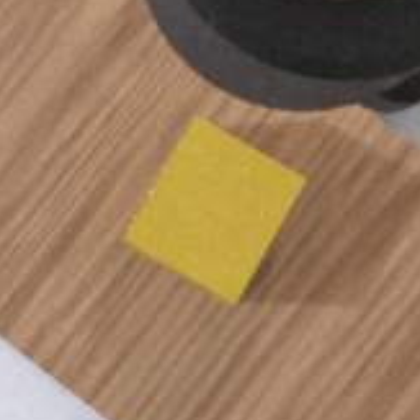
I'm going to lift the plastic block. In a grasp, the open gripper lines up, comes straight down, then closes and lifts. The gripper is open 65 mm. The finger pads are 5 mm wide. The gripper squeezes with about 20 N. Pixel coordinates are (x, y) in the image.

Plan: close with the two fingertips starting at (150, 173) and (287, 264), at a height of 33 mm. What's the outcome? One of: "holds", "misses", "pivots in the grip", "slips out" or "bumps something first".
holds
